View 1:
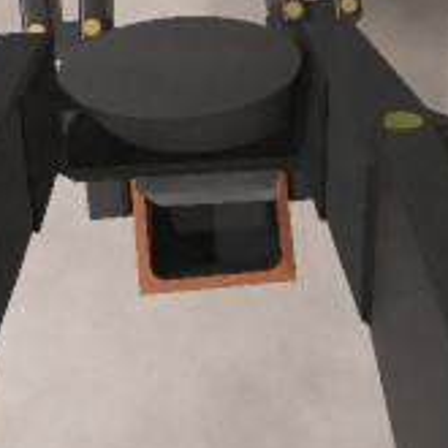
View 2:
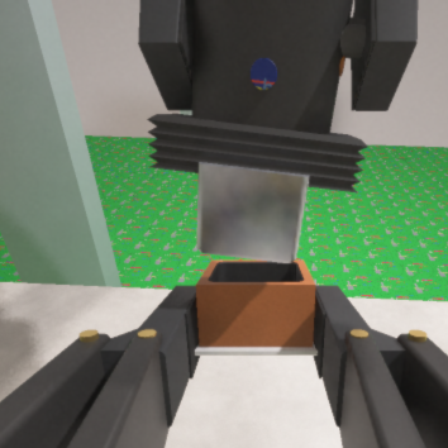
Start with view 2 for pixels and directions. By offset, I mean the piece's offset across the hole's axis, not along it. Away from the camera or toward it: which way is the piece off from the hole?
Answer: toward
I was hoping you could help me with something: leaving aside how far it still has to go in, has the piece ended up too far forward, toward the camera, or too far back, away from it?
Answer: forward
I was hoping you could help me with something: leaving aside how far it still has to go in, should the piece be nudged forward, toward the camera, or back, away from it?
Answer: back
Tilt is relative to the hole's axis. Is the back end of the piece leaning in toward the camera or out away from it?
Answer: toward
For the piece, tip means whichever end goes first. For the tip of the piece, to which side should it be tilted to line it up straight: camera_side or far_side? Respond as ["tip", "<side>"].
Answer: ["tip", "camera_side"]
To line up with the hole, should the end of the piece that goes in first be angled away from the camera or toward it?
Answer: toward
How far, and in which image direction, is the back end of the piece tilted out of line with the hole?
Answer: 6° to the right
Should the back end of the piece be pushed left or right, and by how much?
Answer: Left, 6°
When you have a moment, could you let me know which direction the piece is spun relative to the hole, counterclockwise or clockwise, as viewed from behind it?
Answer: Clockwise
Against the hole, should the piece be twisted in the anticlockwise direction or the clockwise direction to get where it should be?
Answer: anticlockwise
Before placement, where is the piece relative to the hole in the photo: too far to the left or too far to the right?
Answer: It's too far to the left.
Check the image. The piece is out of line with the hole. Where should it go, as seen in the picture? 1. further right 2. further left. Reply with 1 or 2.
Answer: 1
